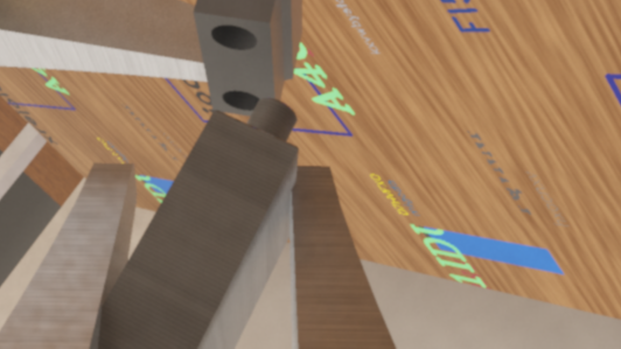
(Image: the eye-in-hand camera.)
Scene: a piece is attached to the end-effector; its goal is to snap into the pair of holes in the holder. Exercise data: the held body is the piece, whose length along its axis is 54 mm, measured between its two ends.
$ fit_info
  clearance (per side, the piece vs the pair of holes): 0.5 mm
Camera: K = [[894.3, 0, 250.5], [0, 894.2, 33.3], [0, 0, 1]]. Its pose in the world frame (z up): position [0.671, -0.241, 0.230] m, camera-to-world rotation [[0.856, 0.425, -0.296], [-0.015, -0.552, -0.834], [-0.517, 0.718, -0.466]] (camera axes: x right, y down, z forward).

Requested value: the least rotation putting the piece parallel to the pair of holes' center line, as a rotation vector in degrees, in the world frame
[0, 15, 1]

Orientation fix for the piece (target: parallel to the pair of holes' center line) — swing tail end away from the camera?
No

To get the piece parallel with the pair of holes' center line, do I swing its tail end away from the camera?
No

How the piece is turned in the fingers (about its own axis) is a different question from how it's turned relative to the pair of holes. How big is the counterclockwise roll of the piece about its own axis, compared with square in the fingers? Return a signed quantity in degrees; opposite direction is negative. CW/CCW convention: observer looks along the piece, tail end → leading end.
0

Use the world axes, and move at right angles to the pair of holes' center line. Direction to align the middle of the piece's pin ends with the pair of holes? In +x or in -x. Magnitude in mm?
-x, 9 mm

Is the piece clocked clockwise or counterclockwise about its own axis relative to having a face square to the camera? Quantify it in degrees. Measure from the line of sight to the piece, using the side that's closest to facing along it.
Counterclockwise, 10 degrees

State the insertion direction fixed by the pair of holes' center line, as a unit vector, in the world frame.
[-0.34, 0.05, -0.94]

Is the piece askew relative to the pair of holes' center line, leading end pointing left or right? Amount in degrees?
Right, 15 degrees

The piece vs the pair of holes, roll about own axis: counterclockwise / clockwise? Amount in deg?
Clockwise, 3 degrees

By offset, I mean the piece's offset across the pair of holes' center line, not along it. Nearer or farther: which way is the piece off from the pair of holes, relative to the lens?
Nearer

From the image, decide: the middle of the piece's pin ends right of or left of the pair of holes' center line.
Right

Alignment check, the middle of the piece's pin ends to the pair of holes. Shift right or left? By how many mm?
Left, 10 mm
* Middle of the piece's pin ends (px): (278, 137)
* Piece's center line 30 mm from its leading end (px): (198, 289)
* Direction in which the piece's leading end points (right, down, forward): [0.45, -0.78, 0.44]
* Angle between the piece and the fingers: 37 degrees
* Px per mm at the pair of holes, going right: 5.4
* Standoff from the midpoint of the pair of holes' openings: 12 mm
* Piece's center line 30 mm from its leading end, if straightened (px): (244, 304)
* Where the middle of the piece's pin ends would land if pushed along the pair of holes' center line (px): (289, 79)
